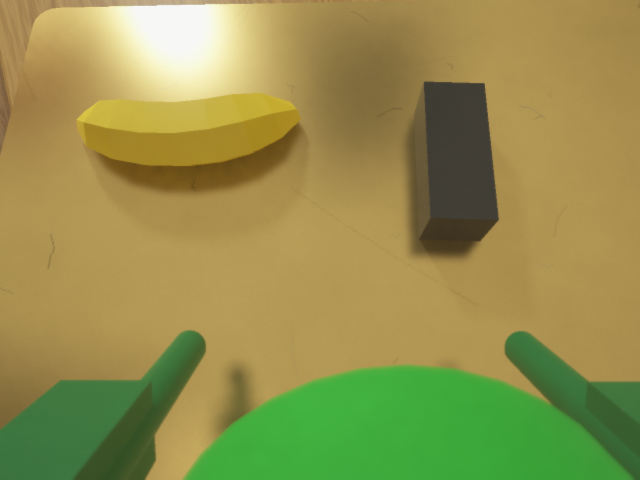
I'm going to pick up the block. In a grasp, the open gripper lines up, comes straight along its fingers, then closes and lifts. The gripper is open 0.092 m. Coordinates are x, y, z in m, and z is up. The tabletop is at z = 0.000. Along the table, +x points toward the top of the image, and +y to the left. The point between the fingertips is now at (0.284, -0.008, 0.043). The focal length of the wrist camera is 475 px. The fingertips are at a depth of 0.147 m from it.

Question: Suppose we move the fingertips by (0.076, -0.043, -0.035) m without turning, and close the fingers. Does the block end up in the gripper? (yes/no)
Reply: yes

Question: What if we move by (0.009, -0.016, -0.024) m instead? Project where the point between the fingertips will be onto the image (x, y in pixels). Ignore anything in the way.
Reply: (394, 332)

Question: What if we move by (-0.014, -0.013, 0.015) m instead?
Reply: (406, 392)

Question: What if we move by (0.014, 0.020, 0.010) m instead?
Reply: (290, 293)

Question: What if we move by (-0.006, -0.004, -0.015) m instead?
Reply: (364, 370)

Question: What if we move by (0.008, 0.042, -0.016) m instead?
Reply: (231, 330)

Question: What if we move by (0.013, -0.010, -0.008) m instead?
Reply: (381, 309)
